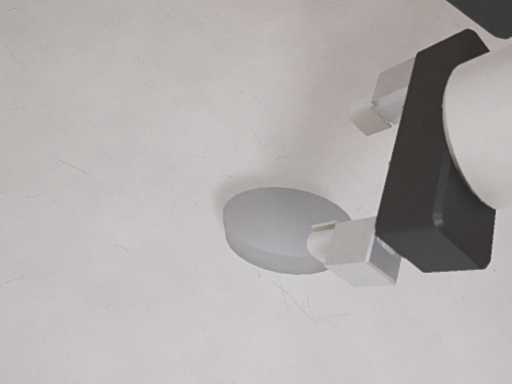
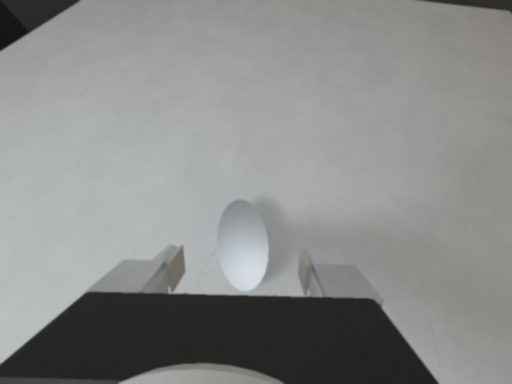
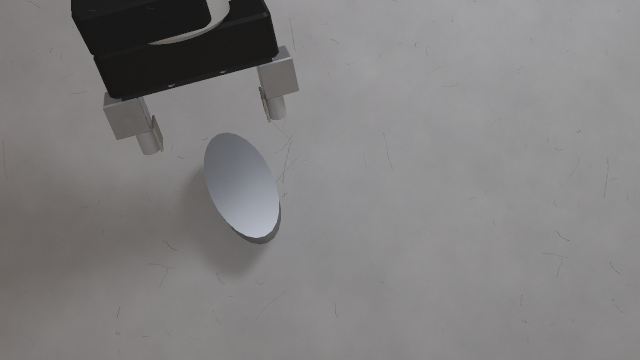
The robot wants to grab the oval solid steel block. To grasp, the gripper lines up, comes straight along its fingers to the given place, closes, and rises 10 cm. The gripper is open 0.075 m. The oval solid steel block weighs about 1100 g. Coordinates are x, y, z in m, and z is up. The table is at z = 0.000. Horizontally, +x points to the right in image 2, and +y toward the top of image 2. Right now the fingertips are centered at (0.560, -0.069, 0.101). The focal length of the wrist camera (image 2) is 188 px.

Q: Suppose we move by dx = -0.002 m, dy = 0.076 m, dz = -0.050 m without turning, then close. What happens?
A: The fingers miss it, and close on air.
